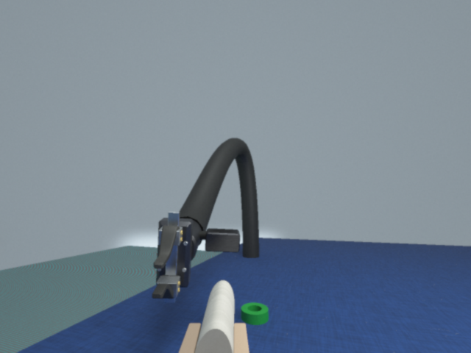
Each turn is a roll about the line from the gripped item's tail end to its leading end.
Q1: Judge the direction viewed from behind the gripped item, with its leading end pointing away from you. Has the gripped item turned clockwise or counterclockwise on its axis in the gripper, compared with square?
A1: Clockwise
